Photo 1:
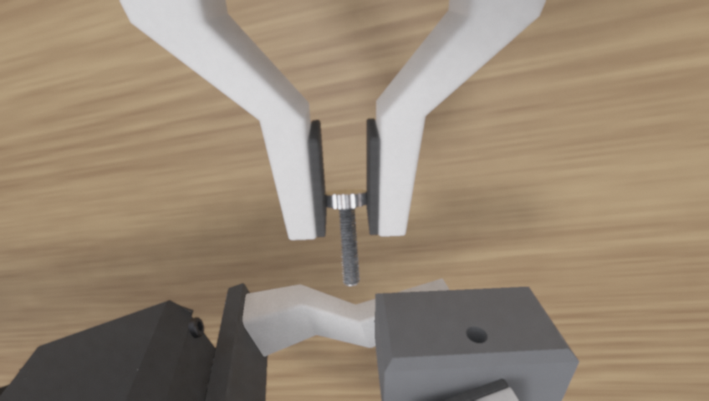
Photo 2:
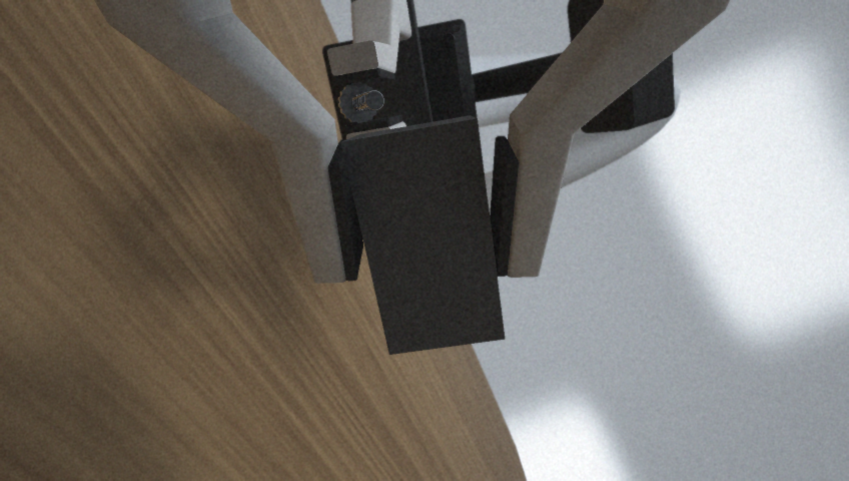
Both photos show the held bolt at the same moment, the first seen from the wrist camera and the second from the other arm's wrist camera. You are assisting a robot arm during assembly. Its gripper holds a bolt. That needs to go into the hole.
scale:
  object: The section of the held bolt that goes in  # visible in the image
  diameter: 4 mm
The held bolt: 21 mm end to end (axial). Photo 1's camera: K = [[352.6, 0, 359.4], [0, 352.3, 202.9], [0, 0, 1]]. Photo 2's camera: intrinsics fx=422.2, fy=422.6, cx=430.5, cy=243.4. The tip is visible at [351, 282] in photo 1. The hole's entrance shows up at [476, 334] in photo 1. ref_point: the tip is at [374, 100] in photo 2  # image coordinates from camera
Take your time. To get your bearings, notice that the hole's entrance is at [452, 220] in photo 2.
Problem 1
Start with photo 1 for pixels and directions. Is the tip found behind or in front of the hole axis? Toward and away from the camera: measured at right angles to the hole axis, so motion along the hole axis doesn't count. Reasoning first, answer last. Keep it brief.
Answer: Photo 1: tip at [351, 282], hole at [476, 334]
Photo 2: tip at [374, 100], hole at [452, 220]
Let g be the gap along the axis, d the offset away from photo 1's camera, and s the offset to the right in photo 1
s ≈ -27.9 mm
In photo 1 it looks 2.3 mm out along the axis: 0.68 g + 0.71 d + 0.18 s = 2.3
In photo 2 it looks -12.8 mm across the axis (right is positive): -0.96 d + 0.27 s = -12.8
Solving: g = 5.0 mm, d = 5.5 mm
Answer: Behind

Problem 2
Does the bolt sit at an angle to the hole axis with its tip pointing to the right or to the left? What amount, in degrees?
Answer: 6° right

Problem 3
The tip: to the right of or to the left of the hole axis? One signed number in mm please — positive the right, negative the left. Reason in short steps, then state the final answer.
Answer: Tip at [351, 282], hole at [476, 334]
Gap along the axis ≈ 5.2 mm
Pushed straight in, it lands at [352, 299]
Its miss has a component of 126.7 px to the left
Scale that way ≈ 4.53 px/mm
Offset = 126.7 / 4.53 = 28.0 mm
Answer: -28.0

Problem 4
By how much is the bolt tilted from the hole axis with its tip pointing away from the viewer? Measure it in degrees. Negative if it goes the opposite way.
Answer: -19
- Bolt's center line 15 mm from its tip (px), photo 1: [347, 219]
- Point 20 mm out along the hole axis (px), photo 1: [493, 259]
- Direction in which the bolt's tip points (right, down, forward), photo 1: [0.06, 0.98, 0.17]
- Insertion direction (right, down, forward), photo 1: [0.01, 0.87, 0.49]
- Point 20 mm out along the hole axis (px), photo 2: [450, 199]
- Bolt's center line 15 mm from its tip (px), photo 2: [361, 102]
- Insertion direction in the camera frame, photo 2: [-0.02, 0.32, -0.95]
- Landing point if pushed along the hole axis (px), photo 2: [371, 100]

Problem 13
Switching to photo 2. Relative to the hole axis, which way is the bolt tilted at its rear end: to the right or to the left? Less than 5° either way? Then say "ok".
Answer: Left

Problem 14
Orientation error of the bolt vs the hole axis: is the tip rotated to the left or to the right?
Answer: Right

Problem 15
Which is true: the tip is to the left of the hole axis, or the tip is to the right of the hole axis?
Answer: Left

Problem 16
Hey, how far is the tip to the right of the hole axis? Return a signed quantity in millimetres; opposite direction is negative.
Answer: -16.0

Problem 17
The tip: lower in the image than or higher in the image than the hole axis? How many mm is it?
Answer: 23.6 mm higher

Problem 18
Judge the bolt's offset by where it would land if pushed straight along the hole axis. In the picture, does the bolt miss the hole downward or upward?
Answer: It misses upward in the picture.
